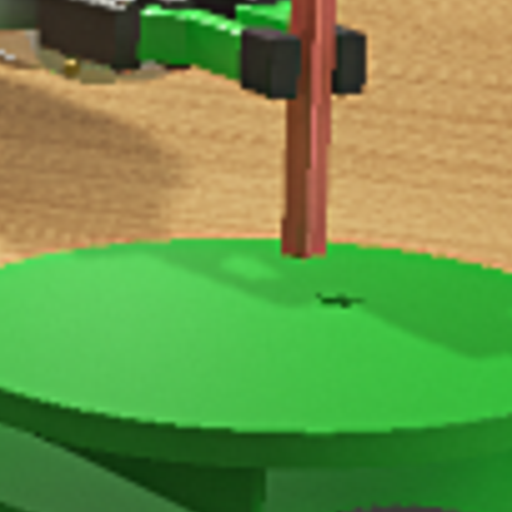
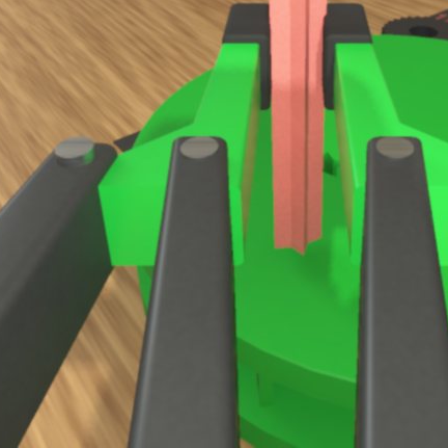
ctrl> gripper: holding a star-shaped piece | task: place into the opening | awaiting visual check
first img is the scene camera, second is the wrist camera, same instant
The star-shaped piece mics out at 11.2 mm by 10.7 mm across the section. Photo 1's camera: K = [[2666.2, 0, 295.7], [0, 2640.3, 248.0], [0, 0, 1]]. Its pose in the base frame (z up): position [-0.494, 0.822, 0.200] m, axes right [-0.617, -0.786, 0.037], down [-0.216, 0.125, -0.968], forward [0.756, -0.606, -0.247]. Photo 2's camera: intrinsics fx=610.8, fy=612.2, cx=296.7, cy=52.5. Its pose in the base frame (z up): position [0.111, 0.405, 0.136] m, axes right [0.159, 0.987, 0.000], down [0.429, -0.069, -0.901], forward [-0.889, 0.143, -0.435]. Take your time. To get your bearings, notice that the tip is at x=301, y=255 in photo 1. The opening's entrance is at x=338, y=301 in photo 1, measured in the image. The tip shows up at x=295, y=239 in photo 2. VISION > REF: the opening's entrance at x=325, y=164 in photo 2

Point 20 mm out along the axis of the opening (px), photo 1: x=341, y=219
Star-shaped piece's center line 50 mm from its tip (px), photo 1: x=309, y=57
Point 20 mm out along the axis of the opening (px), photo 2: x=326, y=103
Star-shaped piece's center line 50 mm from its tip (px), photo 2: x=295, y=43
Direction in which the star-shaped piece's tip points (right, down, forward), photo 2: [0.00, 0.90, 0.43]
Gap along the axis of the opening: 3 mm
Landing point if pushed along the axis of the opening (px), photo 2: x=295, y=248
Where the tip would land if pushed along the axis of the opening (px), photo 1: x=301, y=265
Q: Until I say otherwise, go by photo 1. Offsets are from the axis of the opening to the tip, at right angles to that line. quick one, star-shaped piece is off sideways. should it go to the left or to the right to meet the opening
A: to the right
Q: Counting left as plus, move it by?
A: -9 mm
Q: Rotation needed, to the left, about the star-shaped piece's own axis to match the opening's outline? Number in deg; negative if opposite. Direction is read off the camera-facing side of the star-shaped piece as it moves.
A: -9
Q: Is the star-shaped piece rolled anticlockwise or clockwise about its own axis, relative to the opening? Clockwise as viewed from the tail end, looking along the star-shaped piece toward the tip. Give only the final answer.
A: Clockwise
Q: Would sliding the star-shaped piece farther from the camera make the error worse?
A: Yes
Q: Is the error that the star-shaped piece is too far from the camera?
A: Yes
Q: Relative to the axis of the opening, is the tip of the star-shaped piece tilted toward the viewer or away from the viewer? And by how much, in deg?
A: 0 deg
